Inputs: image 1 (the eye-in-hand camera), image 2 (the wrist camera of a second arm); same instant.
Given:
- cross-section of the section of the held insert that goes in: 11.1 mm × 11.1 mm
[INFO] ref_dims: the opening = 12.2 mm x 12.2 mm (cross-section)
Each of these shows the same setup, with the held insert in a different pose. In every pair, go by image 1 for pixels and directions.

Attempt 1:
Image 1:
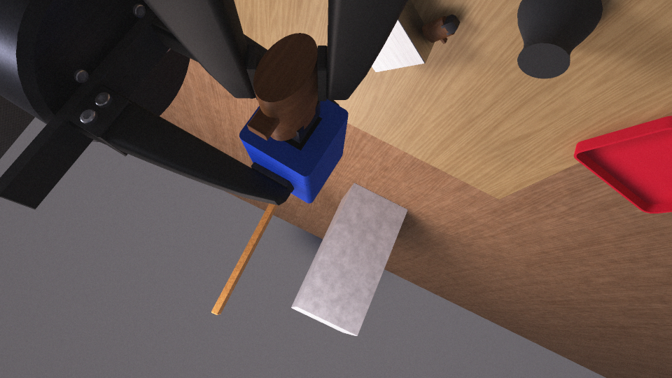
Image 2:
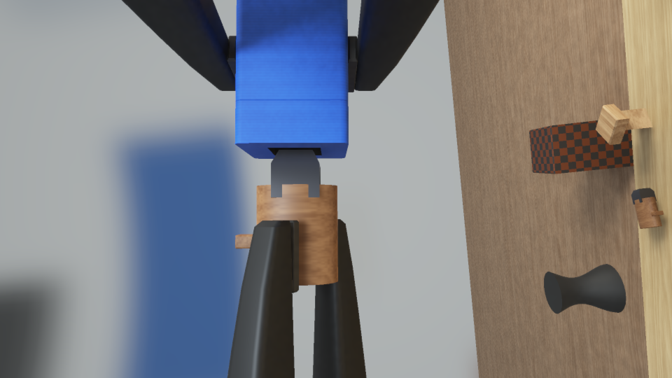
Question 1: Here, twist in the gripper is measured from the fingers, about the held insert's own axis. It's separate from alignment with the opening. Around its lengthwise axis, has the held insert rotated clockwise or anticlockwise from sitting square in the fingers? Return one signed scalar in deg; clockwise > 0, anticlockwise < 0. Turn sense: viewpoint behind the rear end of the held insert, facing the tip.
+31.1
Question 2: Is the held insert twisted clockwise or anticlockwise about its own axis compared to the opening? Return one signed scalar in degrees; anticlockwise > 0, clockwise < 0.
0.0
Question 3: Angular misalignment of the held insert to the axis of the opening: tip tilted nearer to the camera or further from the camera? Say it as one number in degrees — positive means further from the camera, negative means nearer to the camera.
0.0
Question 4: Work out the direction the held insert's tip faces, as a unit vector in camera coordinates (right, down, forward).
[-0.04, 0.26, 0.97]

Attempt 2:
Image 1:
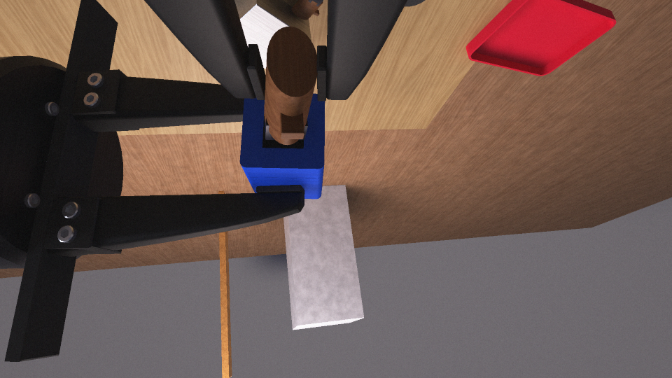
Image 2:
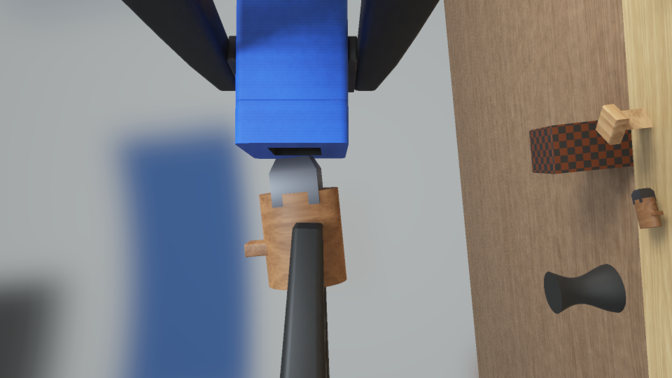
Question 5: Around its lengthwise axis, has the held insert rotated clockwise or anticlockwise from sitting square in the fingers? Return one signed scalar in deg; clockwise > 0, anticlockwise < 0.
-5.3
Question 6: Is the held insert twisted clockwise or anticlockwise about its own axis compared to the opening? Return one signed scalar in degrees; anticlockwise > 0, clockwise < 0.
+4.8
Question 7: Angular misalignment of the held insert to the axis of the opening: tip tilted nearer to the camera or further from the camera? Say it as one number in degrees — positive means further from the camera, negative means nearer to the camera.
-4.0
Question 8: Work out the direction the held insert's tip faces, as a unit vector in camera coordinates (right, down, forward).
[-0.19, 0.36, 0.91]

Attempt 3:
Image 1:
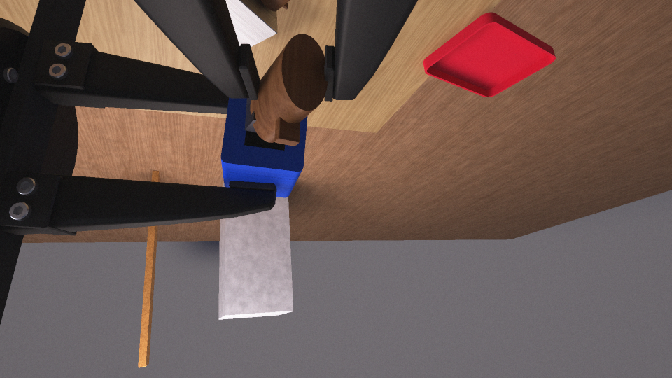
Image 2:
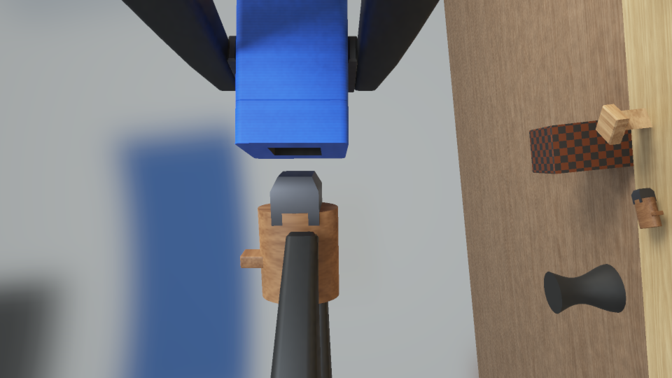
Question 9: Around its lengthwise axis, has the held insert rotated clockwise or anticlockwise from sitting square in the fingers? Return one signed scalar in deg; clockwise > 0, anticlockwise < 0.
+0.6
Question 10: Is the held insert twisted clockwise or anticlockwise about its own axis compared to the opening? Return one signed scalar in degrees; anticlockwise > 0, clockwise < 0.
+2.6
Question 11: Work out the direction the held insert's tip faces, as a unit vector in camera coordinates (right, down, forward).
[-0.49, 0.22, 0.84]
